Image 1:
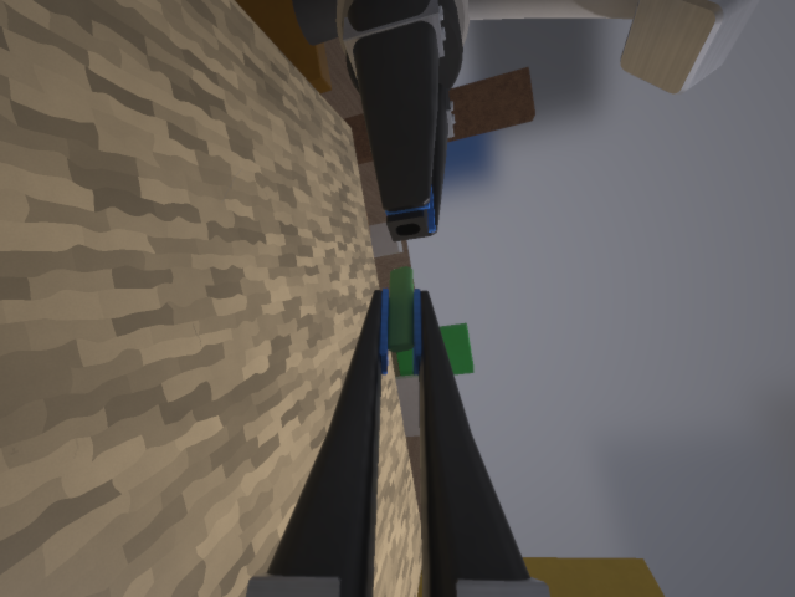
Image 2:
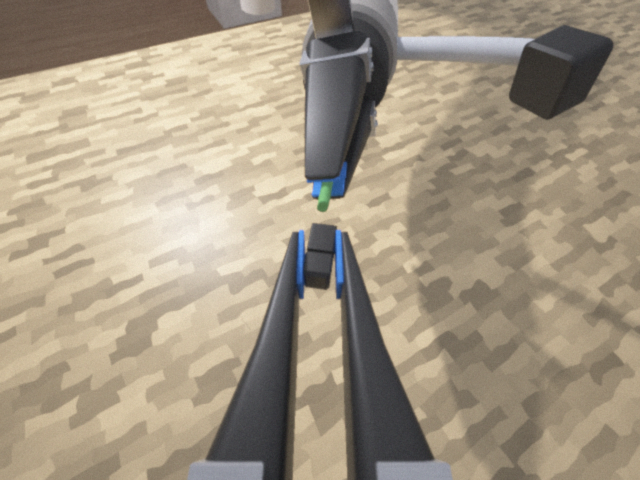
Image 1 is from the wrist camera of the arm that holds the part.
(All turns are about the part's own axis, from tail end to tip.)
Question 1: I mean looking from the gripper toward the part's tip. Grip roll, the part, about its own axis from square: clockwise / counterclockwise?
counterclockwise
